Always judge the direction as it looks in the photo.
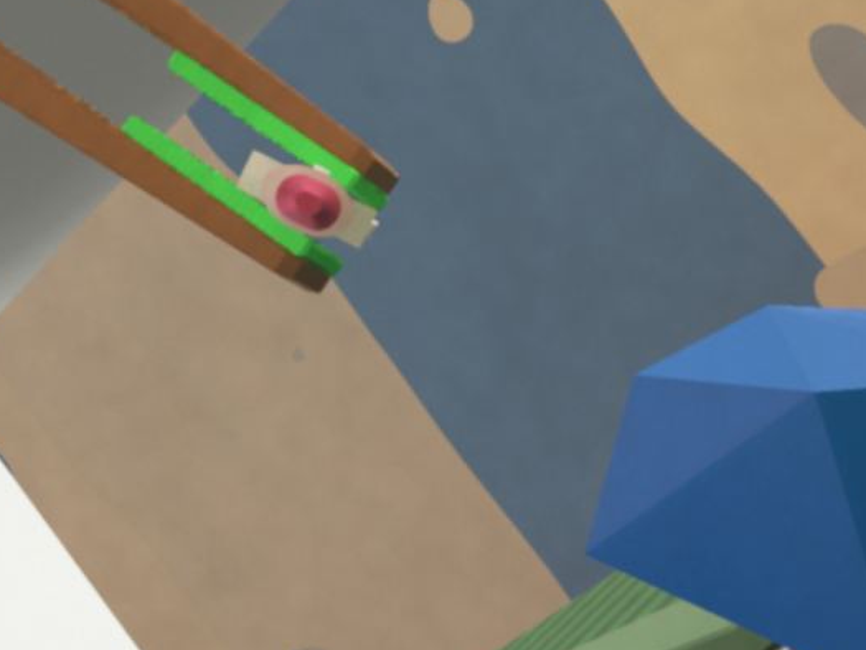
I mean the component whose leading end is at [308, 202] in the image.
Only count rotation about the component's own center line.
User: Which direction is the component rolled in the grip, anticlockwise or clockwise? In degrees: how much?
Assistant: 9° anticlockwise
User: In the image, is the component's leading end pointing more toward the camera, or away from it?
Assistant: Toward
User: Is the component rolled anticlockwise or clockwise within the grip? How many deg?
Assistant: 9° anticlockwise
